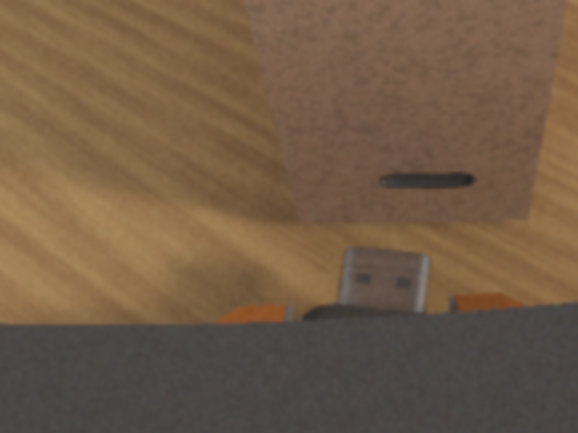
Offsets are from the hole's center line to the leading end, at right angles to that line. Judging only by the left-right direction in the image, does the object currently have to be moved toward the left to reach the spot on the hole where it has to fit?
No
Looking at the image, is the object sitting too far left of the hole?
Yes
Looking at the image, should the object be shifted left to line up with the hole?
No
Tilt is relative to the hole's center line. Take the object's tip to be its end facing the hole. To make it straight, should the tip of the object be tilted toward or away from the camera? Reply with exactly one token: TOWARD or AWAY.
TOWARD
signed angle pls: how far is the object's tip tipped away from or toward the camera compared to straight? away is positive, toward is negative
+3.9°
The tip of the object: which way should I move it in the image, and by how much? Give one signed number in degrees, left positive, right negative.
6.3°
